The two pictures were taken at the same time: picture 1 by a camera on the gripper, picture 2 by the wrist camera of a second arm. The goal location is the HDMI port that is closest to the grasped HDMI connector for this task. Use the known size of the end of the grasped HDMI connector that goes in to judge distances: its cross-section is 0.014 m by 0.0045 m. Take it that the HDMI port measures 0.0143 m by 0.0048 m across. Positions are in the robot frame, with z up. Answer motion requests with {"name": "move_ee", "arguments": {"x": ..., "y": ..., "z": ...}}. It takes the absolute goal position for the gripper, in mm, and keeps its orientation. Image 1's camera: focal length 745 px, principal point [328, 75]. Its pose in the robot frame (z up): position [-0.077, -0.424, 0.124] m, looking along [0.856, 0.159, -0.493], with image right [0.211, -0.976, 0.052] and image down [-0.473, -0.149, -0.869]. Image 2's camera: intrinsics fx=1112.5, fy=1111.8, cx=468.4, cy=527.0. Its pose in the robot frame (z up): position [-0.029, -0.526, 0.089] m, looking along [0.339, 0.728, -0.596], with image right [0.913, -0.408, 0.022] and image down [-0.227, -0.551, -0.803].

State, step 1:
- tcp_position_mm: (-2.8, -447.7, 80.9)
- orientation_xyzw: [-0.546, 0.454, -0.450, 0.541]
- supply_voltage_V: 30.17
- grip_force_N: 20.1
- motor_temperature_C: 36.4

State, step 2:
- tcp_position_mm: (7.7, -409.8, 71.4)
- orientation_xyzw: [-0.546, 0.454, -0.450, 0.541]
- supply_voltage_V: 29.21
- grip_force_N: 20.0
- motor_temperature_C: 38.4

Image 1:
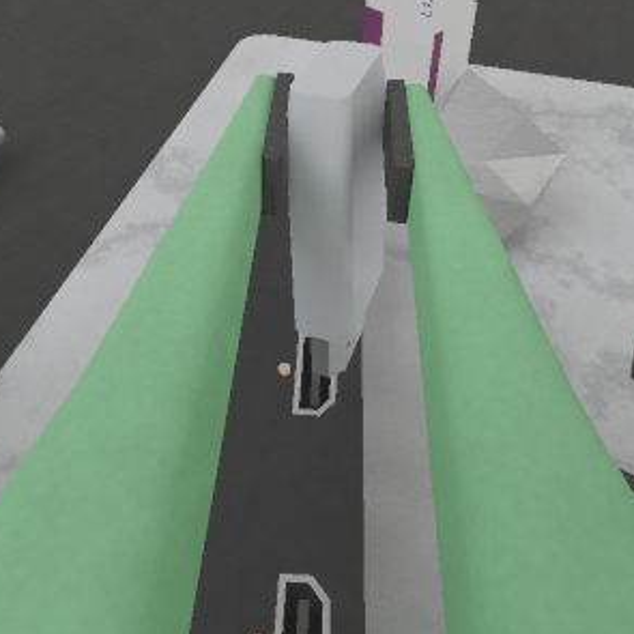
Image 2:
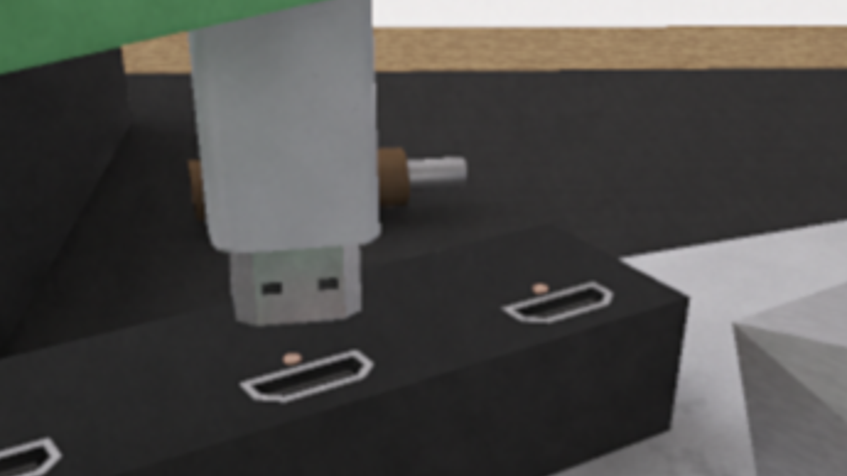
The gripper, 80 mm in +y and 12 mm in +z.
{"name": "move_ee", "arguments": {"x": 7.7, "y": -329.8, "z": 83.4}}
